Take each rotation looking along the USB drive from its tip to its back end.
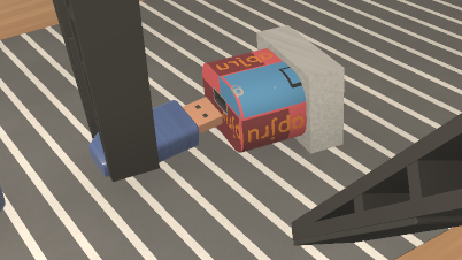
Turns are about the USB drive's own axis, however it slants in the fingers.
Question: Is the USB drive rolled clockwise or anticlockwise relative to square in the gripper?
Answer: anticlockwise
